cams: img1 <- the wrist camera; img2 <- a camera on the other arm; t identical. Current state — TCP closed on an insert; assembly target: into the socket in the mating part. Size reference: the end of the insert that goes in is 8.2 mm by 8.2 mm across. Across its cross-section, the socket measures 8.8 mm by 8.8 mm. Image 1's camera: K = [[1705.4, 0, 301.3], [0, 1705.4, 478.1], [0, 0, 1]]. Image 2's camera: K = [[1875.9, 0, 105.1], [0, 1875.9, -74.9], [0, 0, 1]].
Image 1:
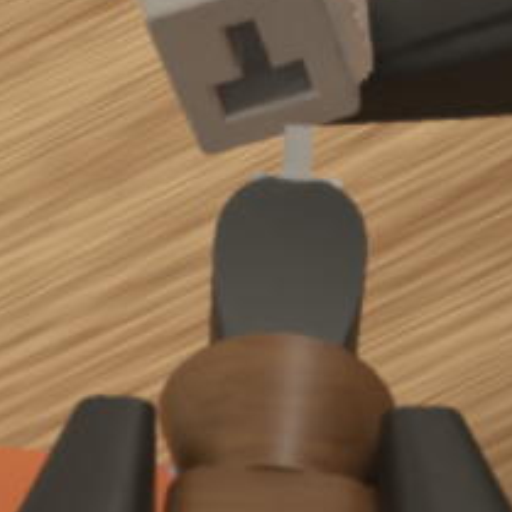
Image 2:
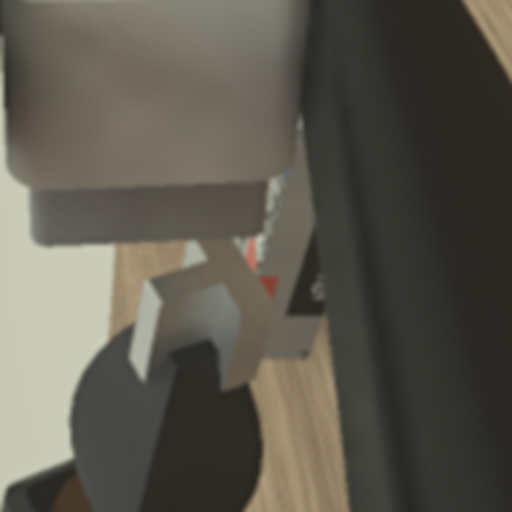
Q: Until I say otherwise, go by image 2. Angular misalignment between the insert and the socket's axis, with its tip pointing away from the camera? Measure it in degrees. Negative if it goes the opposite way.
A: -1

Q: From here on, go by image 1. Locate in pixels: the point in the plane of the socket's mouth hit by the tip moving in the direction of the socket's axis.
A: (294, 100)

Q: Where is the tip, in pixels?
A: (296, 164)

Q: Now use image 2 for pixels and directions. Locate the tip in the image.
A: (201, 275)

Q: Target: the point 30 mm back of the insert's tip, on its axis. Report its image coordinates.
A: (151, 500)

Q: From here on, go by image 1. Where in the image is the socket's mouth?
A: (254, 67)

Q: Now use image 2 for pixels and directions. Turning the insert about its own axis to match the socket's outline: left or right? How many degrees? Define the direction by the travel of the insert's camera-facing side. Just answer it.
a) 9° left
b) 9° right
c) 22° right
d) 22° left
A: d

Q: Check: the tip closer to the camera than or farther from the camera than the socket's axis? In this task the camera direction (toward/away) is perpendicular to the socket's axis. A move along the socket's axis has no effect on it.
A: closer

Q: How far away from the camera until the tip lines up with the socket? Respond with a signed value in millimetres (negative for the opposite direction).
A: 1.7

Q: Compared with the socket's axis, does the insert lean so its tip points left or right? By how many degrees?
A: right, 6°

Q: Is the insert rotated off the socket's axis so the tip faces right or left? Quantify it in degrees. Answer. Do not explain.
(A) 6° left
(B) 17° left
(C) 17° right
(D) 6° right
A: D

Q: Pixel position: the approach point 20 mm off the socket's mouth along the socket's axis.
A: (134, 337)

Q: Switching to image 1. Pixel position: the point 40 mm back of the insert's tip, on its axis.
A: (275, 450)

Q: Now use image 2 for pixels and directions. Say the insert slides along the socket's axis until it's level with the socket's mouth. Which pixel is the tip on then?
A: (207, 181)

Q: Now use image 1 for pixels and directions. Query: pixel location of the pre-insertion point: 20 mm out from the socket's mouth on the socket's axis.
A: (255, 196)

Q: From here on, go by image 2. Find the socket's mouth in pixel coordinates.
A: (139, 159)

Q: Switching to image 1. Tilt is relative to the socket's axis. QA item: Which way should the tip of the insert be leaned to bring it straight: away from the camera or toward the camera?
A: The tip should be leaned 5° toward the camera.

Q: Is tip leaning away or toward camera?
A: away
